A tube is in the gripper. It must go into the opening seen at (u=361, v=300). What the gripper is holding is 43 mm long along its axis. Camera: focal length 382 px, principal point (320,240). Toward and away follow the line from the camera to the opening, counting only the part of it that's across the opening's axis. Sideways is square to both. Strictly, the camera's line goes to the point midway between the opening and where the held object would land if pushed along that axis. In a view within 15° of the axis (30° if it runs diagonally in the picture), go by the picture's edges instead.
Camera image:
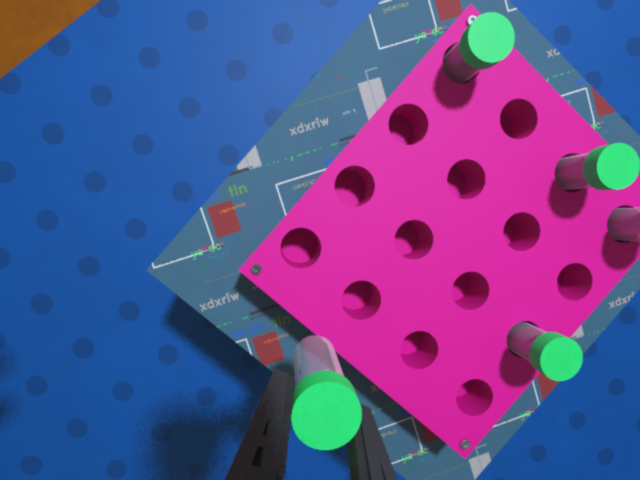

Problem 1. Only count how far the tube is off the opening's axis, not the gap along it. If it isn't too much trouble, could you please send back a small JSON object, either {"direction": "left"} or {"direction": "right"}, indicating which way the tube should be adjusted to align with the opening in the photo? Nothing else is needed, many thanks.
{"direction": "right"}

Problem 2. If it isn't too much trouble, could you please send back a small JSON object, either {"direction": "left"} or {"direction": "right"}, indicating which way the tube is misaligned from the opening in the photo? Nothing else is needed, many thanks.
{"direction": "left"}

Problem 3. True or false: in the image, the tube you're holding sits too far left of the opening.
True

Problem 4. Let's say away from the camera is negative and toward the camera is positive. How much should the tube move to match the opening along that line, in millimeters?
+2.1 mm

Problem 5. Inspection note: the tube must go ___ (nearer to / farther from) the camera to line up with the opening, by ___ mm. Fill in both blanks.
Nearer to, 2.1 mm

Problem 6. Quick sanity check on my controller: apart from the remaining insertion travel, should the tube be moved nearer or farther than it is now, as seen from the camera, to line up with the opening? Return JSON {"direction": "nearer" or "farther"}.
{"direction": "nearer"}
